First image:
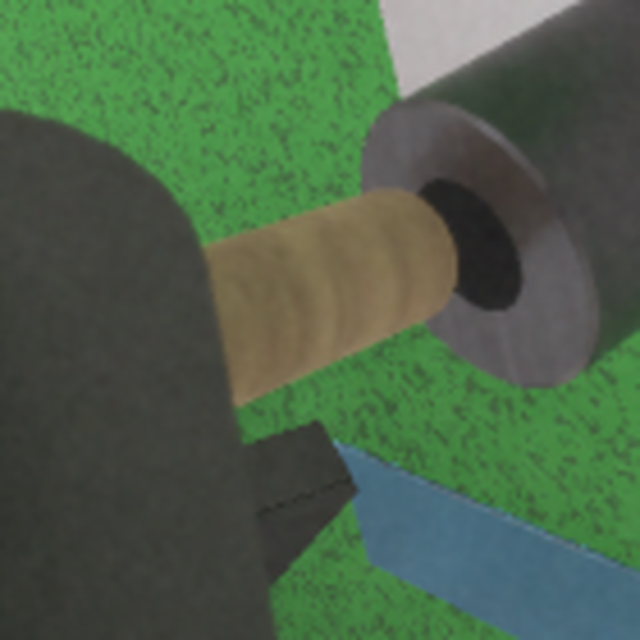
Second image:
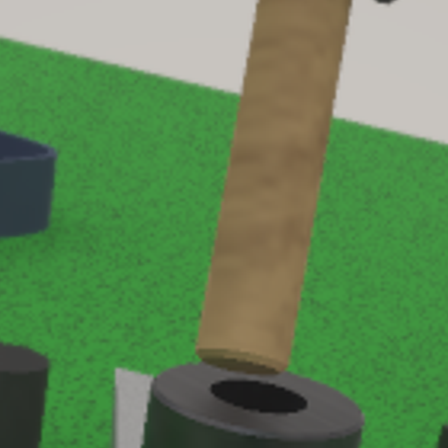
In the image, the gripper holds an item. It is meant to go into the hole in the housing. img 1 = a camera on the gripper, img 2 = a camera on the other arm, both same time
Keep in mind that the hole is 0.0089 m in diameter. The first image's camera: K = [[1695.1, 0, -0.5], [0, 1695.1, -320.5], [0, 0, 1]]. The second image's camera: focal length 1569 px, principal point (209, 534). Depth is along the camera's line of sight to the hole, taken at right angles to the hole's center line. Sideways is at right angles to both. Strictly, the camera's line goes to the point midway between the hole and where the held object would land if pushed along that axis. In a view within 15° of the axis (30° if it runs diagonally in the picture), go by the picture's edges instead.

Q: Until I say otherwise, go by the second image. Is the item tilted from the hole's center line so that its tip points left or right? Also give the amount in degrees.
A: 0°
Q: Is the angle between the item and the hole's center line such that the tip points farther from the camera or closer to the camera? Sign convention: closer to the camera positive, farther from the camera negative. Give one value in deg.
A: 26
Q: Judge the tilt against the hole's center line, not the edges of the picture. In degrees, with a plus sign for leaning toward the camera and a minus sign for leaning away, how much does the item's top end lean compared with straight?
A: -26°
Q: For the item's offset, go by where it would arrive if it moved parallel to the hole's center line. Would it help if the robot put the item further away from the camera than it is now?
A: Yes
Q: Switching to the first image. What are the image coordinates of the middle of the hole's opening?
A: (466, 245)
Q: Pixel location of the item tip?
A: (401, 253)
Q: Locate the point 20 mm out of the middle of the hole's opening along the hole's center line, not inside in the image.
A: (234, 392)
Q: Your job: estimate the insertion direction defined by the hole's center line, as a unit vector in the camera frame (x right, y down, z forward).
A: [0.82, -0.26, 0.51]
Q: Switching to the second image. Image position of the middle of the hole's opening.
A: (258, 396)
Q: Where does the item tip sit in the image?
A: (240, 366)
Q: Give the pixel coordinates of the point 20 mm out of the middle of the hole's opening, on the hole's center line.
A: (298, 173)
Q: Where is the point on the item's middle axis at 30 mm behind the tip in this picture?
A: (298, 35)
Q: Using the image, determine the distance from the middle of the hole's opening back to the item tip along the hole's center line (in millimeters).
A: 3.0 mm
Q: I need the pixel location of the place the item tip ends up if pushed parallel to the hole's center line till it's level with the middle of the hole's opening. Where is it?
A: (234, 398)
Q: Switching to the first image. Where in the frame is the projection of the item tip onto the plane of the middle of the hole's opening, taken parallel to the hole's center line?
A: (433, 233)
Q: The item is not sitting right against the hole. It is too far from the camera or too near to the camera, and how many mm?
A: Too far from the camera, by 2.3 mm.
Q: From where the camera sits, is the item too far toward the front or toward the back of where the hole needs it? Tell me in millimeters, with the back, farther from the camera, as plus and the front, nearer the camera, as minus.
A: +2.3 mm
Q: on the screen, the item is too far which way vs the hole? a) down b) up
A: b
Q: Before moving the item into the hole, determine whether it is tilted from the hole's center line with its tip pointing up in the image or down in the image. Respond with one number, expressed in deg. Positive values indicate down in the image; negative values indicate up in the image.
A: 5
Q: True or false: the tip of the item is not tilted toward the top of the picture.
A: True
